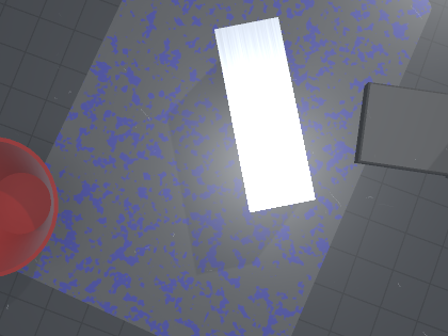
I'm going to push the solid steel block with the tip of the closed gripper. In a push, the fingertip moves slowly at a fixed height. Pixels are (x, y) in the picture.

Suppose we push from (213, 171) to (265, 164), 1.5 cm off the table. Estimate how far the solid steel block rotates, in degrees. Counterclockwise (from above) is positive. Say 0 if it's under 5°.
26
